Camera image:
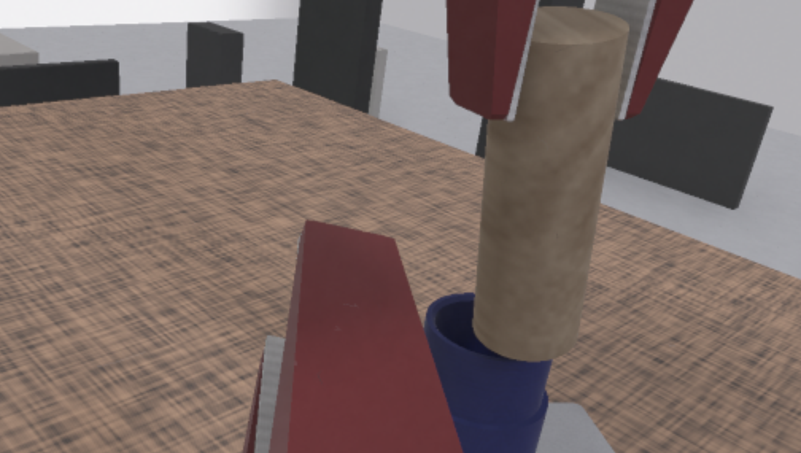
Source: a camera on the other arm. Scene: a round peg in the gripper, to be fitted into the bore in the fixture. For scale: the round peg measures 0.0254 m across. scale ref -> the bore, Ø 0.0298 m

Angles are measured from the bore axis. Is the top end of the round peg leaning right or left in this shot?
Left.
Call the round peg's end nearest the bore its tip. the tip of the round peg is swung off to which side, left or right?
right
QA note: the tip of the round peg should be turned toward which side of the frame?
Left
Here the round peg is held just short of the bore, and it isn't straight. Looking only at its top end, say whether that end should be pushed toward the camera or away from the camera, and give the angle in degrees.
Away from the camera, 9°
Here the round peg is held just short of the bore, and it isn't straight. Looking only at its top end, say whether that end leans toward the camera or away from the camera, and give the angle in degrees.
Toward the camera, 9°
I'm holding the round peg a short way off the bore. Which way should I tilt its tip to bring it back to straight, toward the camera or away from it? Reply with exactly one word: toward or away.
toward
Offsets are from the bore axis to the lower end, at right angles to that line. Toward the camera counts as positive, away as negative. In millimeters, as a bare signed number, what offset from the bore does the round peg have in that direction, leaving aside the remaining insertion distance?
10.8
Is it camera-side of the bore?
Yes.
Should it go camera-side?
No.
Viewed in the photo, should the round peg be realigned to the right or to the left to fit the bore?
Left
